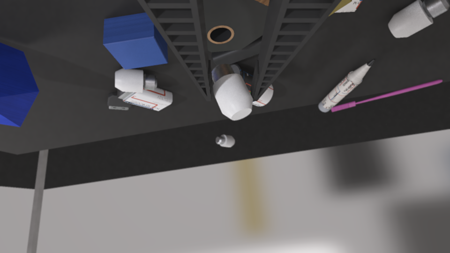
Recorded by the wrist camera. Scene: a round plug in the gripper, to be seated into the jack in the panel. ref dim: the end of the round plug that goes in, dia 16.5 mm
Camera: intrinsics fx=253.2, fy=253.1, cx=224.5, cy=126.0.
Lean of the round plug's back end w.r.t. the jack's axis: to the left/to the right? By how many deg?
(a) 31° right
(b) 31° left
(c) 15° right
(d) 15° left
c
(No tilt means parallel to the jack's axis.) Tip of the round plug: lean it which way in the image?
Right
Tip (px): (220,68)
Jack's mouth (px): (220,35)
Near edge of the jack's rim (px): (219,27)
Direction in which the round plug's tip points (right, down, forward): [-0.37, -0.86, 0.35]
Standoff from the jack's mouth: 31.6 mm
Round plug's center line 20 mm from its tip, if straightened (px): (223,93)
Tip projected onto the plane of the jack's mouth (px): (215,33)
